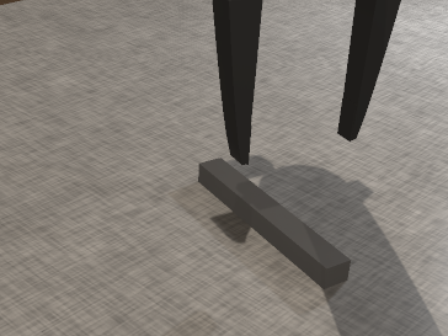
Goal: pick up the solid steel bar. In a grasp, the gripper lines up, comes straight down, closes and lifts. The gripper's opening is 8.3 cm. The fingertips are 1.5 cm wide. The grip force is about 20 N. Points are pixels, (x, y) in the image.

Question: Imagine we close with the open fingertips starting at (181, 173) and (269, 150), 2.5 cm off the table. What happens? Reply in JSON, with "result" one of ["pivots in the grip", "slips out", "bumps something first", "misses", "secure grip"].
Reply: {"result": "misses"}
